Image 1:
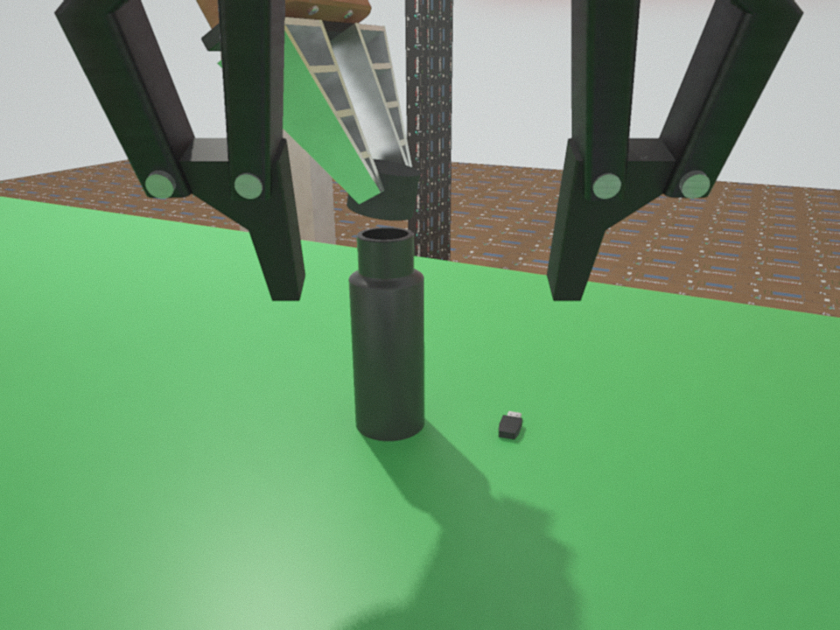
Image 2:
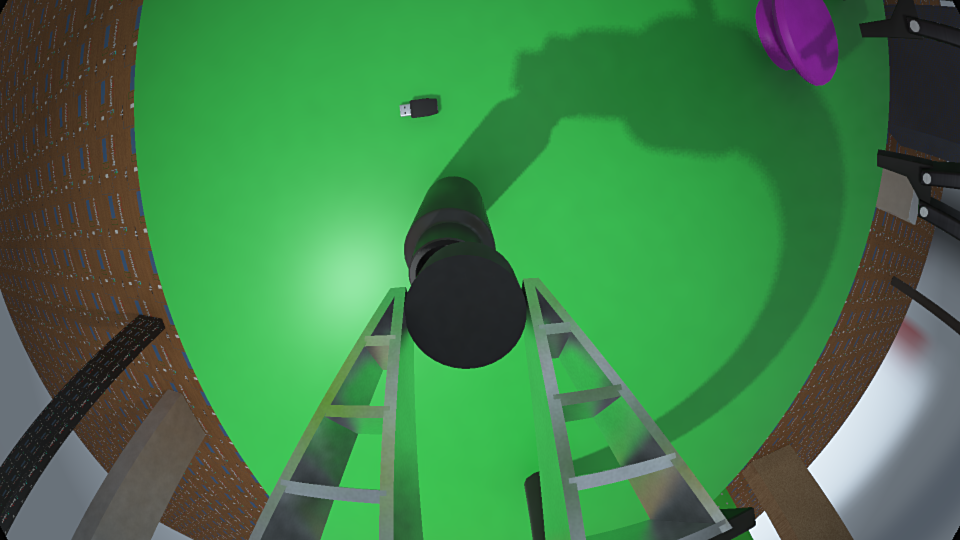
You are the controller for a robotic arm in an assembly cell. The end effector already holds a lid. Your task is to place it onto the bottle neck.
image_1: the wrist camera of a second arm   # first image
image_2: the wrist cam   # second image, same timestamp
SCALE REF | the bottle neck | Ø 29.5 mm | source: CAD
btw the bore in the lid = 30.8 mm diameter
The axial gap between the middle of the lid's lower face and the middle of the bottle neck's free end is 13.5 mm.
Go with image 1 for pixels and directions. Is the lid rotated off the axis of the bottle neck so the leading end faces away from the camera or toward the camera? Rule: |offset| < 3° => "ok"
ok
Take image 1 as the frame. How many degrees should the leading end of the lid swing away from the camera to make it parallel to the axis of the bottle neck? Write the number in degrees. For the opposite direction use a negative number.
-2
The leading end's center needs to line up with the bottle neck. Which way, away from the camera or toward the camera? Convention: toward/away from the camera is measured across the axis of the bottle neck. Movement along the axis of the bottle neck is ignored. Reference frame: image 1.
away
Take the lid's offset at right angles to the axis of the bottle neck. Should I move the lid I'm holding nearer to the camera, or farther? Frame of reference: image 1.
I should move it farther.
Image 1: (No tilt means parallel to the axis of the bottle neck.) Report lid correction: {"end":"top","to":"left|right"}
{"end":"top","to":"left"}
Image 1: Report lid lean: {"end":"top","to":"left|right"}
{"end":"top","to":"right"}
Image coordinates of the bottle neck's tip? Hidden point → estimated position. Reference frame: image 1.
[385, 233]
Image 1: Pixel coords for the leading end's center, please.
[379, 210]
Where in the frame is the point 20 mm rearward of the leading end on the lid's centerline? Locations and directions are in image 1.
[386, 170]
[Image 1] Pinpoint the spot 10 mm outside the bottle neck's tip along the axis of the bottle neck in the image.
[384, 214]
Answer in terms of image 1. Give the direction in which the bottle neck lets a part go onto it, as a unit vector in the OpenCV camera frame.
[0.01, 0.93, 0.37]
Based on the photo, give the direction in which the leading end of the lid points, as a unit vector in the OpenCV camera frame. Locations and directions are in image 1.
[-0.18, 0.90, 0.39]
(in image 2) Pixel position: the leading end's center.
[467, 291]
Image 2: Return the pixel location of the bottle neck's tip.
[448, 276]
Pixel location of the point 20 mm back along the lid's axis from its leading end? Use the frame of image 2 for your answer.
[465, 313]
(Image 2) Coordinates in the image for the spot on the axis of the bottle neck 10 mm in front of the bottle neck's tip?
[447, 288]
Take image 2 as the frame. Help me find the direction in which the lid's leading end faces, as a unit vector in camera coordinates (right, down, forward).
[-0.01, -0.24, 0.97]
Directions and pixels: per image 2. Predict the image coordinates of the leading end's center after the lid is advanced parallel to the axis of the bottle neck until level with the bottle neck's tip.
[466, 274]
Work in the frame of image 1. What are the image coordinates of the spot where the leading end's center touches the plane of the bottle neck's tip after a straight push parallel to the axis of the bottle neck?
[380, 237]
